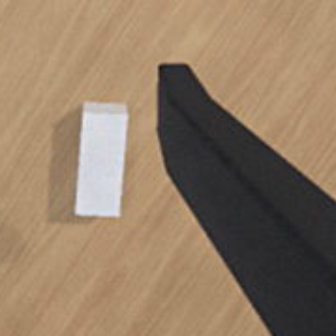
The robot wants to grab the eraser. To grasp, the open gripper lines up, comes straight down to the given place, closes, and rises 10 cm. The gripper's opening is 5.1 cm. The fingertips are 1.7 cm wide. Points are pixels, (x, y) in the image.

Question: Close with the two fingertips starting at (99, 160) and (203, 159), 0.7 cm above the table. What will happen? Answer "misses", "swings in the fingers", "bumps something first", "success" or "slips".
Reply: bumps something first
